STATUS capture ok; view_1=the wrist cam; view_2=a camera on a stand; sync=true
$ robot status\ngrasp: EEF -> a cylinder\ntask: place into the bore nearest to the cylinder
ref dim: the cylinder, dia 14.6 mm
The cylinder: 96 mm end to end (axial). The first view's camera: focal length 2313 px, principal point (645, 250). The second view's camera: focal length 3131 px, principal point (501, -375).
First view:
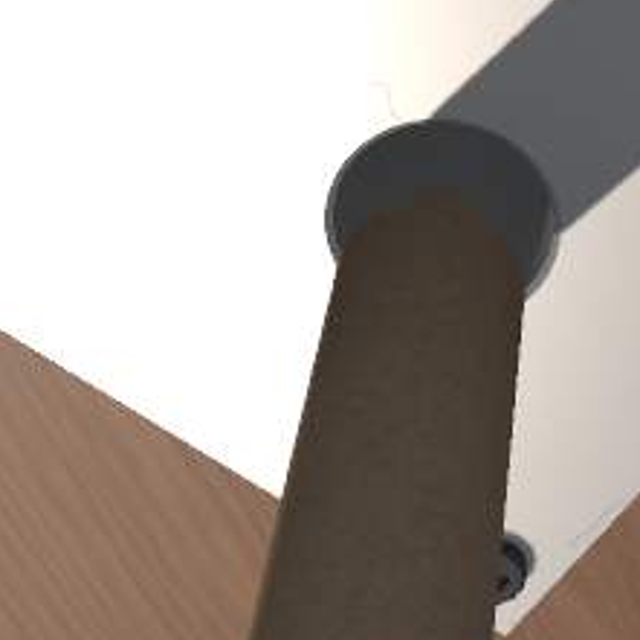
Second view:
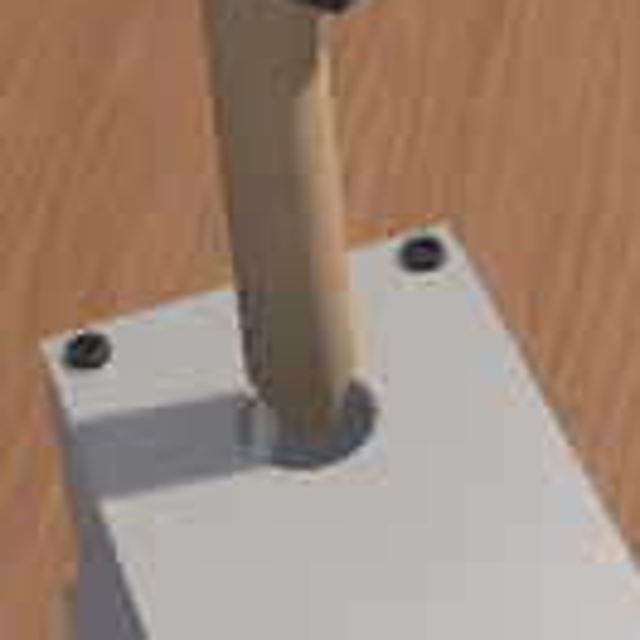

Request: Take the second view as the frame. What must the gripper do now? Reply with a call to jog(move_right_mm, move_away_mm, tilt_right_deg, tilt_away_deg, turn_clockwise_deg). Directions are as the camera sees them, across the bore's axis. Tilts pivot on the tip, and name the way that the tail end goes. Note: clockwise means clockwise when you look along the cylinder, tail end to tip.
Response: jog(-0.1, 0.2, 0, 0, 0)
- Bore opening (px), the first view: (442, 226)
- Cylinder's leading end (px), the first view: (439, 232)
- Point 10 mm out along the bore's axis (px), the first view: (432, 287)
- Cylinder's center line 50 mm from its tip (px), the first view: (375, 616)
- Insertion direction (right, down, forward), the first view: [0.00, -0.48, 0.88]
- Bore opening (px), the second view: (306, 417)
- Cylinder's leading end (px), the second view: (306, 411)
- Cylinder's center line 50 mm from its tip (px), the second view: (274, 120)
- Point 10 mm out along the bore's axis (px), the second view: (300, 361)
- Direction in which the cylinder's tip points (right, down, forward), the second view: [0.05, 0.86, 0.51]
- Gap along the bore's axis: 1.1 mm
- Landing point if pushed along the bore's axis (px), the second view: (306, 417)
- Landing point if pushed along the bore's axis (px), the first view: (440, 225)
